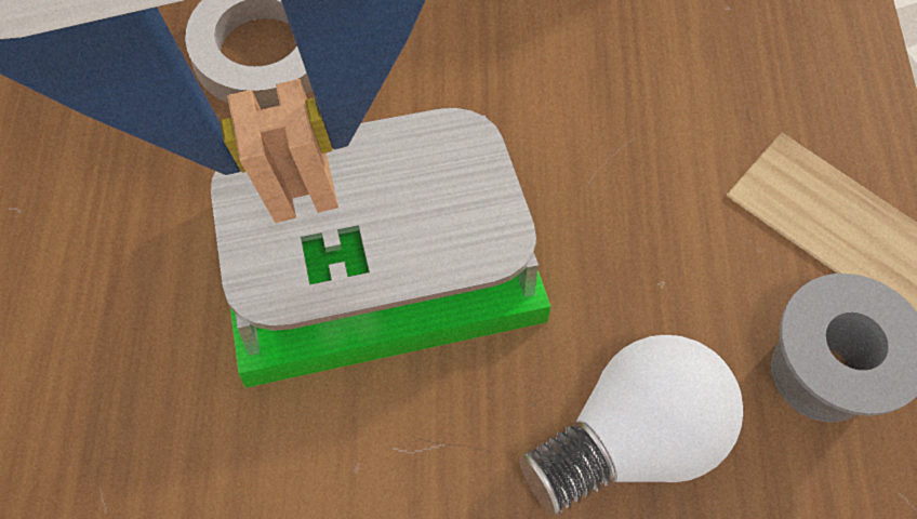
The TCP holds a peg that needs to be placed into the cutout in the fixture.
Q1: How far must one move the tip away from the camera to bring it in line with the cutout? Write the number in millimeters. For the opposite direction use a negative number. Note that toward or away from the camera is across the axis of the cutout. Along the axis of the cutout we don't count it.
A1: 2.0
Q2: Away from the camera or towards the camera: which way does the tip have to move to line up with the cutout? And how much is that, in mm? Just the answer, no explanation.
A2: away, 2.0 mm
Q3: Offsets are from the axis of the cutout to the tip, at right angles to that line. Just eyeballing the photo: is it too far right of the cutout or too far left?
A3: It's too far left.
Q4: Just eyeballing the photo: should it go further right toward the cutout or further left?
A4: It should go further right.
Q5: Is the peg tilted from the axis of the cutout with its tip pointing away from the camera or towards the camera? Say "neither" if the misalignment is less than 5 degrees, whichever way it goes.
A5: away
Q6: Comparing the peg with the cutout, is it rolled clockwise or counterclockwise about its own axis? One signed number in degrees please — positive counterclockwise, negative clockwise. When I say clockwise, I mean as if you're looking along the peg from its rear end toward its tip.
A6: 0.0
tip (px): (301, 187)
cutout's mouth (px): (334, 254)
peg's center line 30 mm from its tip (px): (273, 126)
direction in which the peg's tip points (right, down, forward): [0.03, 0.33, 0.94]
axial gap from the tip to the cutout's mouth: 31.0 mm
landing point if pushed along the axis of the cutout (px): (318, 264)
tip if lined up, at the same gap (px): (319, 176)
